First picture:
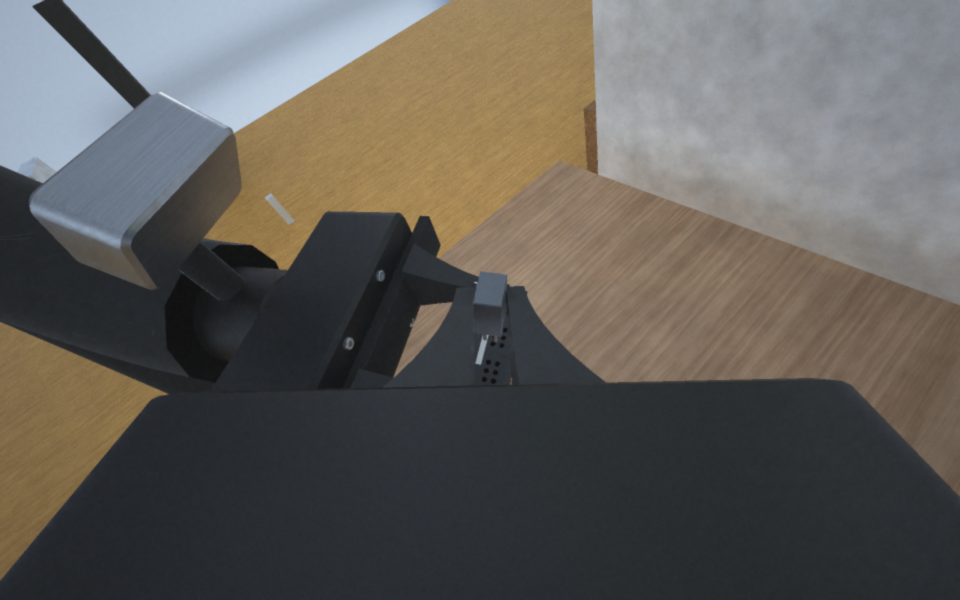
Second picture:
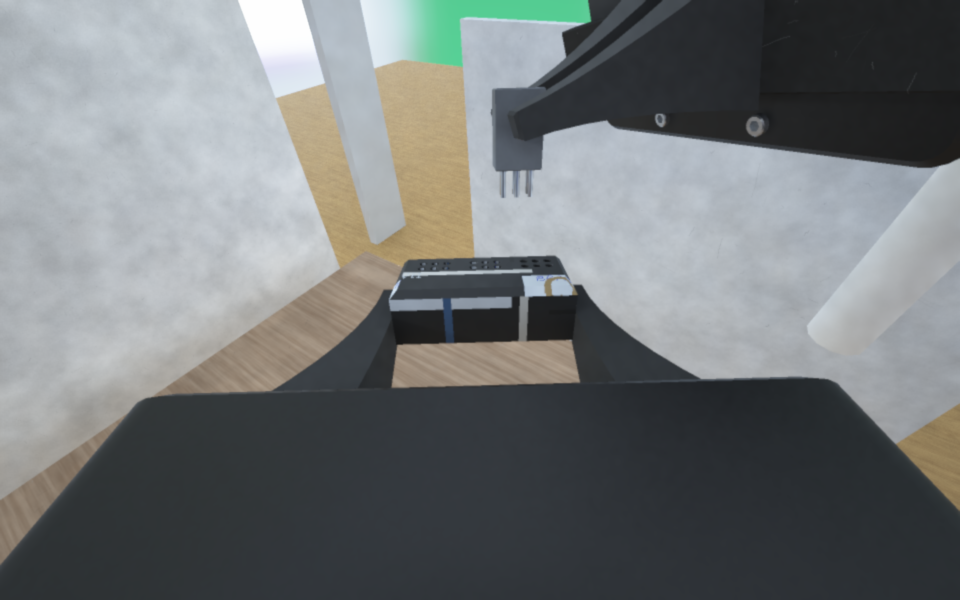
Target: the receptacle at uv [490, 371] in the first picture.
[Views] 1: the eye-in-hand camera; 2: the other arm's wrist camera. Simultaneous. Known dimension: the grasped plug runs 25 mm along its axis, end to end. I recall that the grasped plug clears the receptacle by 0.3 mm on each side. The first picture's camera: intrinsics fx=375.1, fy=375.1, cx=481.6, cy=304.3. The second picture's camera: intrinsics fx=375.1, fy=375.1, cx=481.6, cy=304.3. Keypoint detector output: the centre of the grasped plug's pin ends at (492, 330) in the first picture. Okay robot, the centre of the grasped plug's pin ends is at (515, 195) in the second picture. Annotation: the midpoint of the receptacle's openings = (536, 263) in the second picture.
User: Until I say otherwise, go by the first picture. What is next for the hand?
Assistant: Roll the grasped plug 3° clockwise, as seen from its tail end. Shift the grasped plug 1 mm left and 7 mm closer to the camera. Then guide it straight in.

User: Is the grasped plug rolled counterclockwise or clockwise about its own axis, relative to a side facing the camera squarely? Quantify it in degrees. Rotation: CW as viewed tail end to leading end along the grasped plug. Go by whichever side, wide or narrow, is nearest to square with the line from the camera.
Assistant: 12° clockwise

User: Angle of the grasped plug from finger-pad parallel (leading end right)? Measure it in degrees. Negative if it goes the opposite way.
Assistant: 1

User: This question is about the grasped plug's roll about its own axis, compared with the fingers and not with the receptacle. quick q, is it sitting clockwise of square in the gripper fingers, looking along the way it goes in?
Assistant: yes

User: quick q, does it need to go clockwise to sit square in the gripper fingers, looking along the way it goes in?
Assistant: no
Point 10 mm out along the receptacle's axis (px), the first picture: (490, 360)
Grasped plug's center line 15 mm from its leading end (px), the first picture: (491, 306)
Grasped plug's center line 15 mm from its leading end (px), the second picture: (517, 133)
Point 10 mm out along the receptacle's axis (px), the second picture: (537, 230)
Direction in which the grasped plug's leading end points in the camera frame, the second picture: [0.02, 0.86, 0.50]
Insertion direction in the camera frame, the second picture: [0.02, 0.87, 0.49]
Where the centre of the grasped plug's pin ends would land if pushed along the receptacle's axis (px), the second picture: (514, 264)
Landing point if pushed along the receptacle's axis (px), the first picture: (492, 355)
